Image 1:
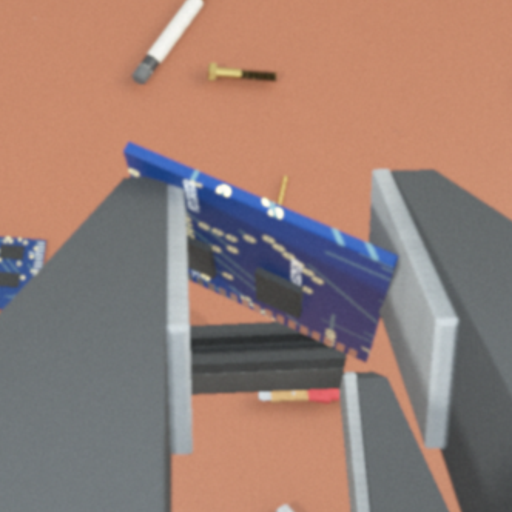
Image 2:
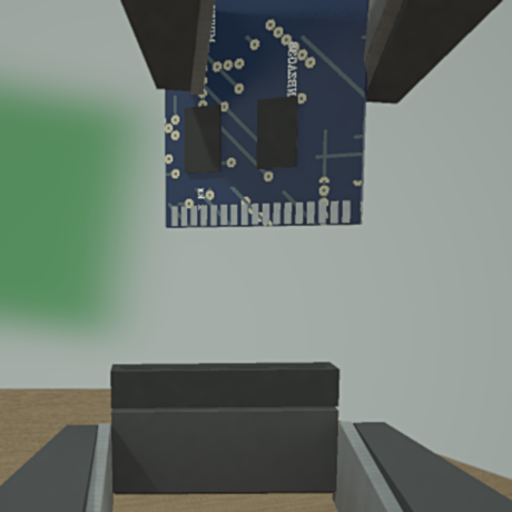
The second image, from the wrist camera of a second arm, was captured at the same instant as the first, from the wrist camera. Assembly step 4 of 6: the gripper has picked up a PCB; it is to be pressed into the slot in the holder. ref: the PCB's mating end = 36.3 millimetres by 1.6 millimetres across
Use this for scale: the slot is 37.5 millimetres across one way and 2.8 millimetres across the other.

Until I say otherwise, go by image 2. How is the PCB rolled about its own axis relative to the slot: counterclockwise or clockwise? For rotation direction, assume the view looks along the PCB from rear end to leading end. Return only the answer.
clockwise

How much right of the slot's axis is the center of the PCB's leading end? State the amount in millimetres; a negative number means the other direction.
6

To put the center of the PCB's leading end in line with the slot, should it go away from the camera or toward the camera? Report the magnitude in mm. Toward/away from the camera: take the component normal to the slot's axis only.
away, 1 mm

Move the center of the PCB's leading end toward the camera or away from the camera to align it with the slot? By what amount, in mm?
away, 1 mm

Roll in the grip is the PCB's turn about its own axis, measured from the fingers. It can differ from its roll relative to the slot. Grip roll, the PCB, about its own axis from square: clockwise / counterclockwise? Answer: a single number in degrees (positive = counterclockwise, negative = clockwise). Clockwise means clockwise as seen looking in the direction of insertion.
-28

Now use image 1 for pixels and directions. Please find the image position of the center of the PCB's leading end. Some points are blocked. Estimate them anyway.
(260, 308)

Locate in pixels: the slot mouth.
(229, 343)

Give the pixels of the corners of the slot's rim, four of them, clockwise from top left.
(129, 340), (331, 331), (333, 346), (128, 355)

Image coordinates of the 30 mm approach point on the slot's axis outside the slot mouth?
(221, 289)

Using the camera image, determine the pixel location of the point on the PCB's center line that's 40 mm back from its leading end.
(254, 208)

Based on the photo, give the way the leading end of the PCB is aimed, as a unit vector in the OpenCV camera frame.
[0.10, 0.54, 0.84]

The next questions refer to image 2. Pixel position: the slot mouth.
(222, 366)

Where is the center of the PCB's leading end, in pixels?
(257, 226)

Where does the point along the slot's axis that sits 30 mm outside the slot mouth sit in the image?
(223, 204)

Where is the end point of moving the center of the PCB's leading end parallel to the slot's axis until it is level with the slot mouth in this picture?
(255, 368)

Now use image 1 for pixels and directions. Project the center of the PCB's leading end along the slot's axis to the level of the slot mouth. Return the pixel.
(262, 352)
